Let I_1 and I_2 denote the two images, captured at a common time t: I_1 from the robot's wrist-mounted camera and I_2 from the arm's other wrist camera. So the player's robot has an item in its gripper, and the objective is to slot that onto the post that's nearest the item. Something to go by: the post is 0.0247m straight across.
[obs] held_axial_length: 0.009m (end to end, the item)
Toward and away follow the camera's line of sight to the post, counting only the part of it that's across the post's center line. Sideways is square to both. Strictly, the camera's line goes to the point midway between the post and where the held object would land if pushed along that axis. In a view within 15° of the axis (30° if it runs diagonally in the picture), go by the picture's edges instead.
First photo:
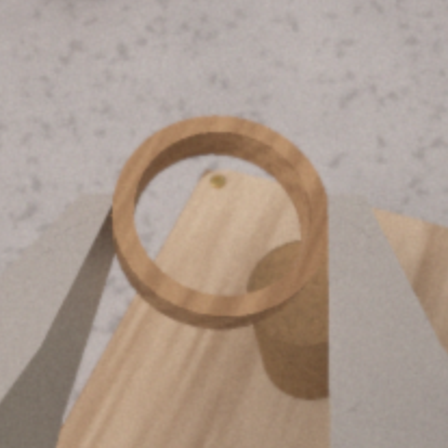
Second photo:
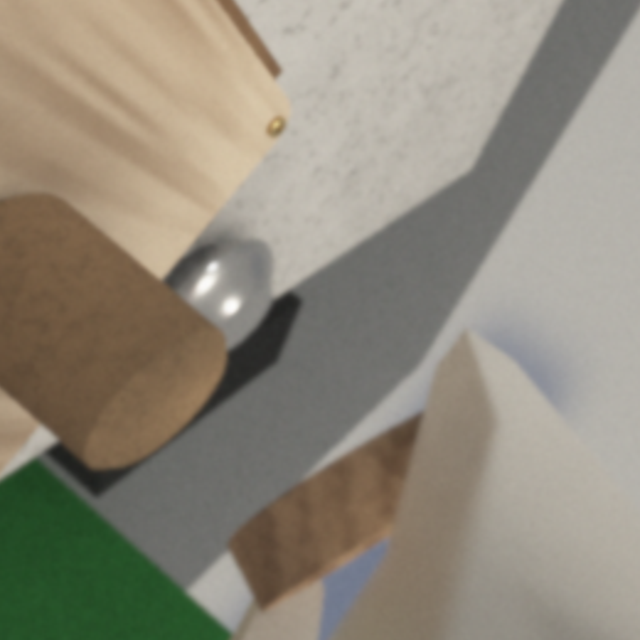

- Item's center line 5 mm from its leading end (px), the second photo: (379, 502)
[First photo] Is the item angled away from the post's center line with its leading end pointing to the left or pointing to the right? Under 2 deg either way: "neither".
Left
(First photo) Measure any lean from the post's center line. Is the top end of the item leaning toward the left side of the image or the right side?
Right side
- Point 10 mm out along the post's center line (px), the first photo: (302, 260)
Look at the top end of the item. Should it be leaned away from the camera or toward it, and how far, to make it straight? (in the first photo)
Away from the camera, 14 degrees
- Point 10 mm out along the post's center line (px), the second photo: (224, 453)
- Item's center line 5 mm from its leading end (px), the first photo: (222, 218)
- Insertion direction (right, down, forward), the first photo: [0.03, 0.59, 0.81]
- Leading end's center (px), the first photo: (219, 229)
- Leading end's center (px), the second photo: (359, 467)
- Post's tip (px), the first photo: (305, 285)
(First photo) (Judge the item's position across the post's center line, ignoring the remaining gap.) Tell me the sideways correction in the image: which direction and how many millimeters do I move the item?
Right, 13.9 mm
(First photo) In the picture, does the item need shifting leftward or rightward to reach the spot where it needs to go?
It needs shifting rightward.
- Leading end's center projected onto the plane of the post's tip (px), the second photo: (202, 336)
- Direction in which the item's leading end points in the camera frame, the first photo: [-0.25, 0.41, 0.88]
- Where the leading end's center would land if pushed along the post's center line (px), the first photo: (238, 300)
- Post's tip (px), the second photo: (170, 407)
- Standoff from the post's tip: 26.5 mm
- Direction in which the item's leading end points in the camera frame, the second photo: [-0.53, -0.82, 0.21]
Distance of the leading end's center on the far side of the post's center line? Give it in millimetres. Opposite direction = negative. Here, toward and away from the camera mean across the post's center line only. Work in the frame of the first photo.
-0.6
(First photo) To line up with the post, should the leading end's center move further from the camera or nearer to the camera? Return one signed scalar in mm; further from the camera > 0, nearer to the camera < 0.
+0.6
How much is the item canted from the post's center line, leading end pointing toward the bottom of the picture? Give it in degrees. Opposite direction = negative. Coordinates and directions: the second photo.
-19
